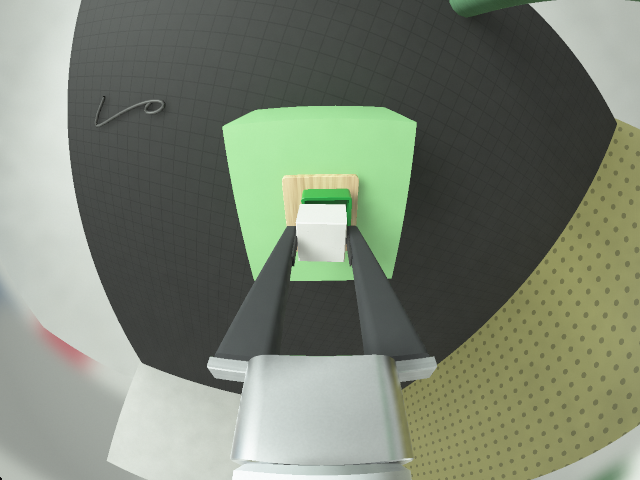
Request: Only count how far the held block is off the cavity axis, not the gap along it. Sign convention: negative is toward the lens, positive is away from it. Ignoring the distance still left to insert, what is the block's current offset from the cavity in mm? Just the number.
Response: -1.9
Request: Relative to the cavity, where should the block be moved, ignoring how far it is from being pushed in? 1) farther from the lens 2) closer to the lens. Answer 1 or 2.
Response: 1
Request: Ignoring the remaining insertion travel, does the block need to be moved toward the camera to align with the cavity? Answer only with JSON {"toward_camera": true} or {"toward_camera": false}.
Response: {"toward_camera": false}
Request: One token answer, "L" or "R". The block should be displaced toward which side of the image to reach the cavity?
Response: R
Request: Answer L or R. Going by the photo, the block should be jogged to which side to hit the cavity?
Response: R
